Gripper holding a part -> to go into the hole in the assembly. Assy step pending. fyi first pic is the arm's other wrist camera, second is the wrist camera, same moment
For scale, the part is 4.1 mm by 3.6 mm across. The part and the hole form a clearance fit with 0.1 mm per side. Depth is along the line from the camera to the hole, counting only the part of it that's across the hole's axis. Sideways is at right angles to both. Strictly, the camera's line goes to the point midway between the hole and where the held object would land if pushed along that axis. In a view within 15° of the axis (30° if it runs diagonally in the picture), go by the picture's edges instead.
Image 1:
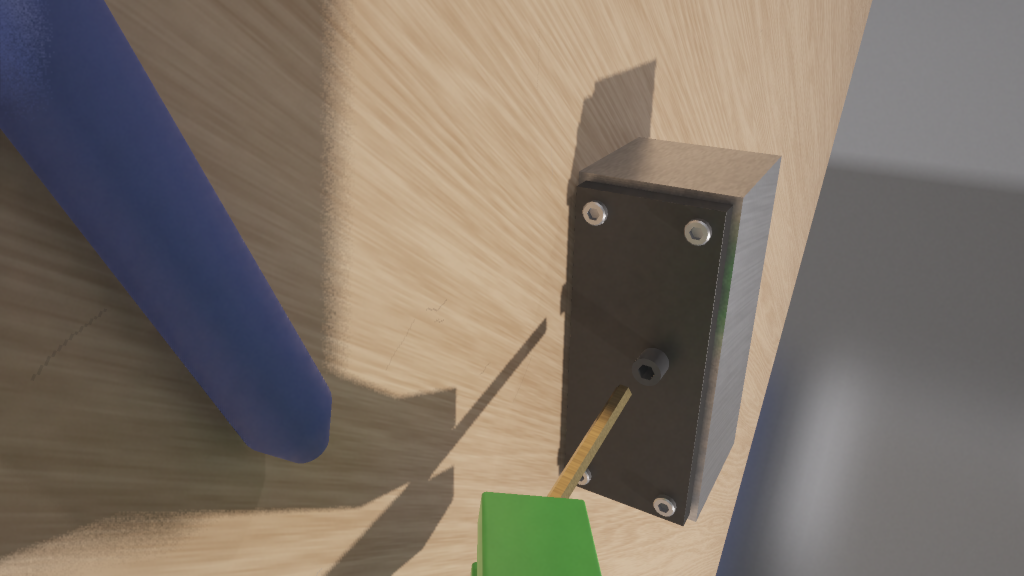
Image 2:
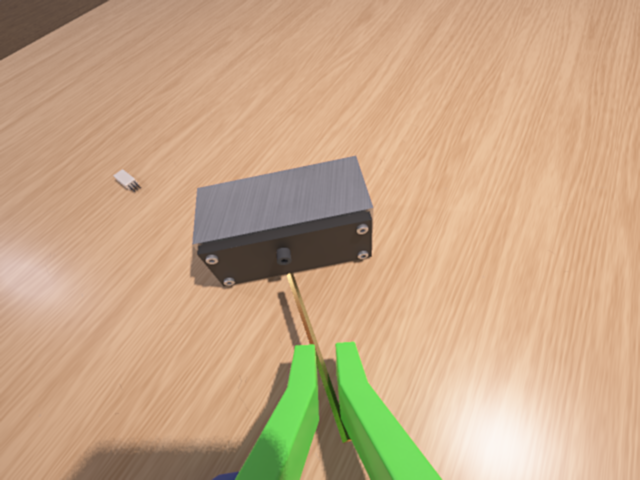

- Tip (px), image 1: (624,390)
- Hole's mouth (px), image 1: (646,372)
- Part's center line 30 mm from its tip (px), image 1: (568,480)
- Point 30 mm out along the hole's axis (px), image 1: (595,438)
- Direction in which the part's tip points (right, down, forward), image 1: [0.50, -0.53, 0.69]
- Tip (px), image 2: (290,275)
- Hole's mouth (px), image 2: (284,261)
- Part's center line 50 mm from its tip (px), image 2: (322,370)
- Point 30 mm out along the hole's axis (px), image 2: (290,314)
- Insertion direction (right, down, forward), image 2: [-0.15, -0.81, 0.57]
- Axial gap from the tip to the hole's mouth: 7 mm
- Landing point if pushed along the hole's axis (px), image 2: (288,263)
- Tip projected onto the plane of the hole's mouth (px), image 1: (635,375)
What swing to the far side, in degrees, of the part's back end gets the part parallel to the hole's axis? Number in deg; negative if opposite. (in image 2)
1
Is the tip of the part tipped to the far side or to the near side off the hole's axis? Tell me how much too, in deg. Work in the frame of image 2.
Far side, 1°
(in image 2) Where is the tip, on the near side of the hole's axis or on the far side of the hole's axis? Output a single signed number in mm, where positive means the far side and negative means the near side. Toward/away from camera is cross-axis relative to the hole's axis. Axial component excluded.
2
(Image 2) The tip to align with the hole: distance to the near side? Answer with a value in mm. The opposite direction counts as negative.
2
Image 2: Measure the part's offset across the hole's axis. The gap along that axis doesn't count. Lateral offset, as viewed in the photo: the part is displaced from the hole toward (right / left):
Right
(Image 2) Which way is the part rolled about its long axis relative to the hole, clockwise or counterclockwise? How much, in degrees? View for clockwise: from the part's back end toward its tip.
Clockwise, 5°
